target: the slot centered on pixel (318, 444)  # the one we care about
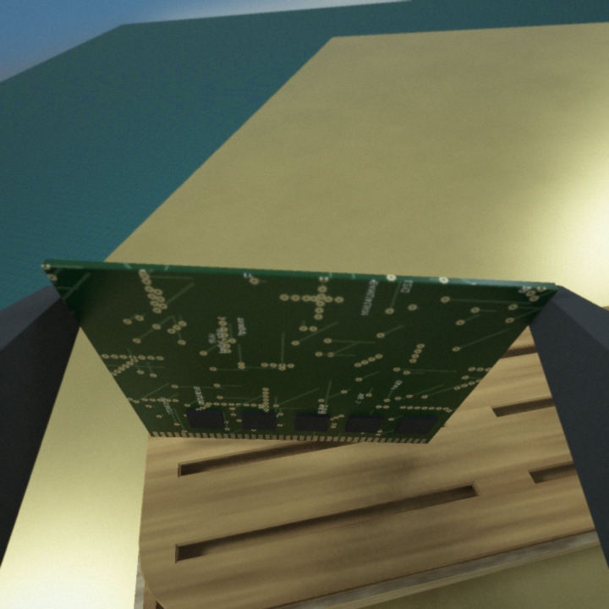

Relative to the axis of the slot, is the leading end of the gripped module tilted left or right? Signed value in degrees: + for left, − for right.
3

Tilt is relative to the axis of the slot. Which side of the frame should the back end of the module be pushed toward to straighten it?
Left

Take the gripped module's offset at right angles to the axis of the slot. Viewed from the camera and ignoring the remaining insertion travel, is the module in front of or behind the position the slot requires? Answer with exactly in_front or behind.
in_front

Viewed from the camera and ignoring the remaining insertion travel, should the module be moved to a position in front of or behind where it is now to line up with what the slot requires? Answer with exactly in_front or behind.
behind

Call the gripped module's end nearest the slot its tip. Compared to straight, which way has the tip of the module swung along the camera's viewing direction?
Away from the camera

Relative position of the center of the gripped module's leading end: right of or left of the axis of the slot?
left

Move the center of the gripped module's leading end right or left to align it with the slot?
right

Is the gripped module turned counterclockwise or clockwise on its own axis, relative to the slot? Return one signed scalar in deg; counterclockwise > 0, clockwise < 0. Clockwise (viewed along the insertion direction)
-11
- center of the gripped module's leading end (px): [291, 437]
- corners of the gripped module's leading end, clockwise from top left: [159, 431], [420, 438], [421, 443], [158, 437]
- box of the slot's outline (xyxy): [180, 416, 445, 475]
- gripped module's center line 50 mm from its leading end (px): [301, 344]
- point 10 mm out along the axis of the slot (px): [320, 429]
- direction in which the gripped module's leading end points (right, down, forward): [-0.06, 0.64, 0.77]
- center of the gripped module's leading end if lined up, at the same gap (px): [319, 436]
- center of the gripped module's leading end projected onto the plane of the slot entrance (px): [291, 445]
